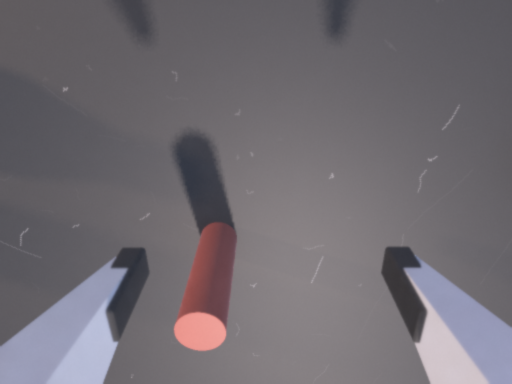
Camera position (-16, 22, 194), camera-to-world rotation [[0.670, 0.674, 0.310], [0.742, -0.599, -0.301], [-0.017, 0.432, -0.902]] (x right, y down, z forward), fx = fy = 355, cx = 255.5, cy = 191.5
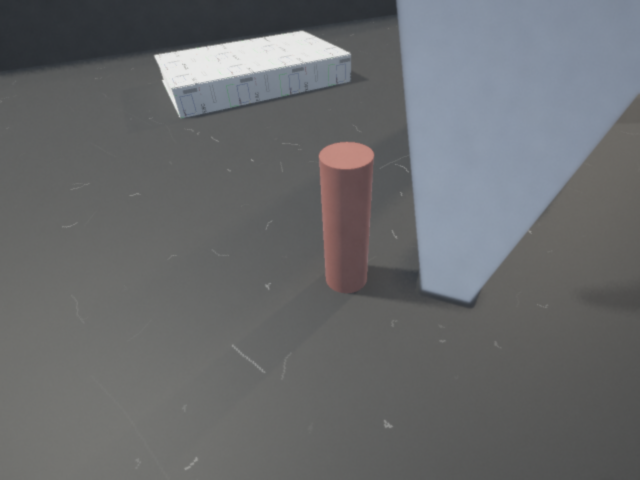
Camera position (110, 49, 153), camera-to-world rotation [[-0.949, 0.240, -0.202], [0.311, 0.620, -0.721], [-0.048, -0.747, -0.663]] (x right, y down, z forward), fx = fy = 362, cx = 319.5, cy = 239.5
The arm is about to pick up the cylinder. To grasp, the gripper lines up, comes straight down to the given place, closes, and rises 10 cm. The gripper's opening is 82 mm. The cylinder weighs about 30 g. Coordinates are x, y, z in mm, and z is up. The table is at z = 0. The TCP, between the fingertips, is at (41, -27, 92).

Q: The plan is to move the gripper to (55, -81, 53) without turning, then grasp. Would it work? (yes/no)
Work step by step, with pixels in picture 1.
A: Open fingertips: (122, 287) and (284, 287)
Their height above the table: 53 mm
Way in: clear.
The fingers overlap it by 24 mm from their tips.
Width at the pads: 22 mm
Once gripped, the pads press on it head-on.
Weight: about 30 g
Center of mass: (211, 276), 5 mm horizontally from the middle of where it's gripped
The pads can hold that.
Answer: yes
